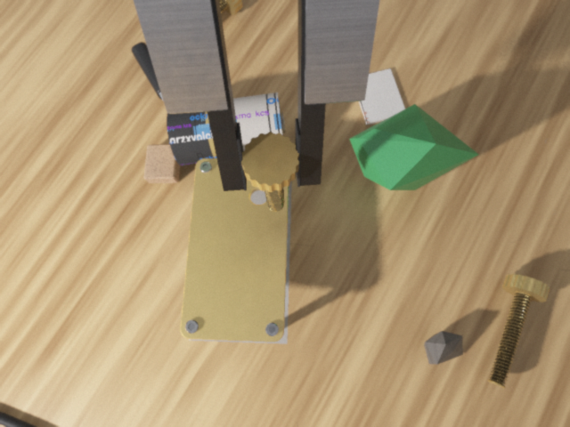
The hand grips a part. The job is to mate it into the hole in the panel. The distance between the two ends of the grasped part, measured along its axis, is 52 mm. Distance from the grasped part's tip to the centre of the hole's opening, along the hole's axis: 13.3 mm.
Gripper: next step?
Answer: Move the part 0.75 cm to the left and 0.92 cm away from the viewer. Then guide it straight in.
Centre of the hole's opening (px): (258, 196)
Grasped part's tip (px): (275, 203)
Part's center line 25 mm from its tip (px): (273, 185)
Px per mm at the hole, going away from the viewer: 1.9
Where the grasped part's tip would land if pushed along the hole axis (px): (276, 211)
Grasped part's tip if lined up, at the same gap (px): (257, 186)
